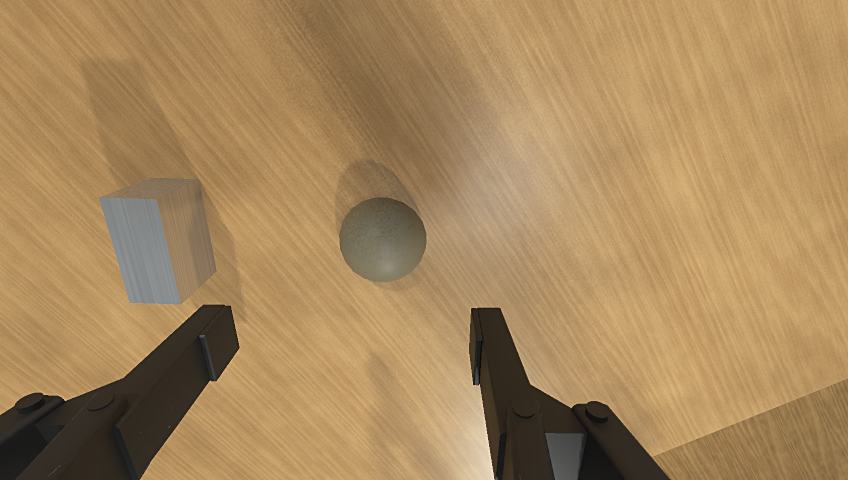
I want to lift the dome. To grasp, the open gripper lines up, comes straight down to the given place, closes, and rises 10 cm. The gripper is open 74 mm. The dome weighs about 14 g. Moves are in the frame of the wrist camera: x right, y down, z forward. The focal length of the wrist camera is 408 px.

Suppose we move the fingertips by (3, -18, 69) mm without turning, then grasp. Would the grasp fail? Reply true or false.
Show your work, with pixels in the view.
Open fingertips: (307, 259) and (460, 260)
Their height above the table: 14 mm
Way in: clear.
The fingers overlap it by 8 mm from their tips.
They meet a corner or a slope.
That's too steep for friction to hold.
Answer: true

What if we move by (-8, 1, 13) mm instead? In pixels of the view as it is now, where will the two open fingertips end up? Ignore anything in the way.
(229, 320) and (441, 322)

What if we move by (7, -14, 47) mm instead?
(302, 270) and (474, 272)
